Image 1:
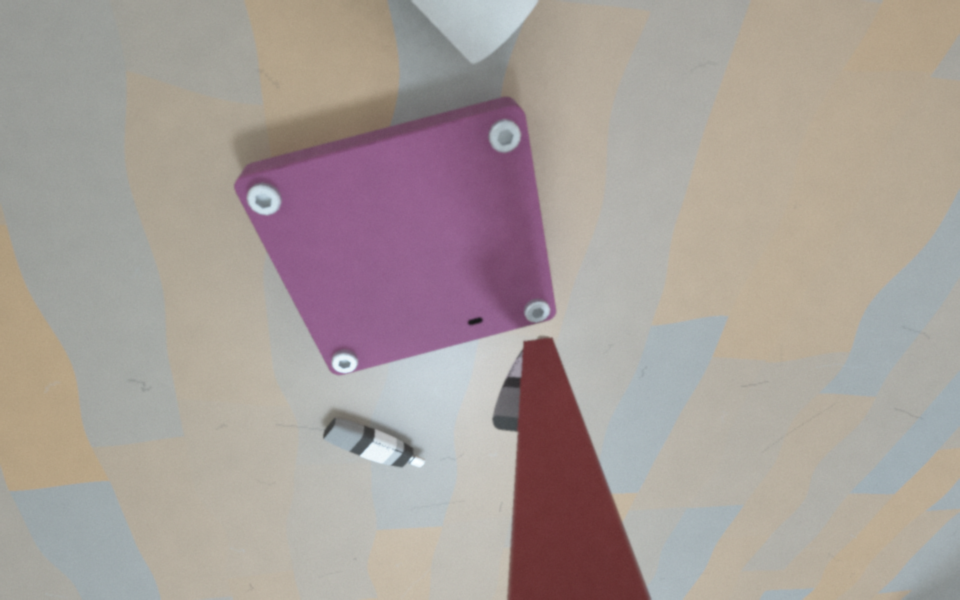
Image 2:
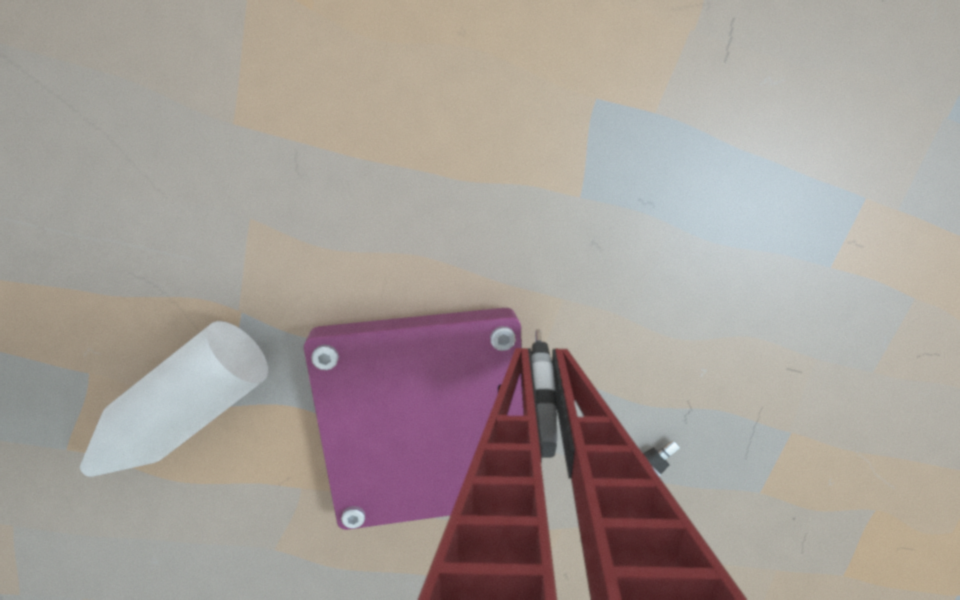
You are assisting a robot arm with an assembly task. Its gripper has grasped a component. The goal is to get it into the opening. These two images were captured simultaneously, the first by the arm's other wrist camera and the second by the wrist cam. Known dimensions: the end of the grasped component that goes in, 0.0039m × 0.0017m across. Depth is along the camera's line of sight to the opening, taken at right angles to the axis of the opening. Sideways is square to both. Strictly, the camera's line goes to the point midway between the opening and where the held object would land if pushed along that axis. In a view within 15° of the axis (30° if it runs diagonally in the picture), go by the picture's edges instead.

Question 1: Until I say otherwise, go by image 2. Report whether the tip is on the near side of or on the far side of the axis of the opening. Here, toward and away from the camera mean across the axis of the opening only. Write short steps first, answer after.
Image 2: tip at (537, 333), opening at (501, 390)
Image 1: tip at (544, 338), opening at (475, 321)
Let g be the gap along the axis, d the offset away from image 2's camera, and s the offset to the right in image 2
s ≈ 16.0 mm
In image 2 it looks -11.9 mm out along the axis: 0.51 g + 0.86 d - 0.09 s = -11.9
In image 1 it looks 17.7 mm across the axis (right is positive): -0.94 d + 0.35 s = 17.7
Solving: g = 1.2 mm, d = -12.9 mm
Final answer: Near side
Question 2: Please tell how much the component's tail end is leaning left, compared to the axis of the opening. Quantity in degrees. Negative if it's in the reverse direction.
+17
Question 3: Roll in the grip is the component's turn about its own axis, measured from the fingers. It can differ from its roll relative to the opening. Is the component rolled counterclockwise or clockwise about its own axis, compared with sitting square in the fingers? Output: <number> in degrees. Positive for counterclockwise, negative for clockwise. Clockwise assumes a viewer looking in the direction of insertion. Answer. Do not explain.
0
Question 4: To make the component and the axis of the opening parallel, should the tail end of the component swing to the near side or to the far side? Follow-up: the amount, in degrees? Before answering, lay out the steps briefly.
Tip at (537, 333)
30 mm back along its center line: (545, 429)
If it were straight, that would be at (568, 385)
The difference has a component of 40.7 px to the far side
At about 3.71 px/mm, that's 40.7 / 3.71 = 11.0 mm
Its tail end leans asin(11.0 / 30) = 22° that way, so its tip points to the near side
Final answer: Near side, 22 deg
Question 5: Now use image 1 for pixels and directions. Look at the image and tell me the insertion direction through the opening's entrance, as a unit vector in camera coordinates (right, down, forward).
[-0.15, -0.55, 0.82]
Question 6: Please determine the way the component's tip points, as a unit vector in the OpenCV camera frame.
[0.33, -0.48, 0.82]
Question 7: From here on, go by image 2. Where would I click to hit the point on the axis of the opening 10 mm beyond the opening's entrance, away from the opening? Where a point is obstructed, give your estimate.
(507, 408)
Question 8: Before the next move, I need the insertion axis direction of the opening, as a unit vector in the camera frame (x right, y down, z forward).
[-0.12, -0.31, 0.94]
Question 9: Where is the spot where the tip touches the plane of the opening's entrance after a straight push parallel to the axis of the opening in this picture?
(537, 331)
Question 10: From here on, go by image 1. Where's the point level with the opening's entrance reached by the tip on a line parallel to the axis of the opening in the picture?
(543, 335)
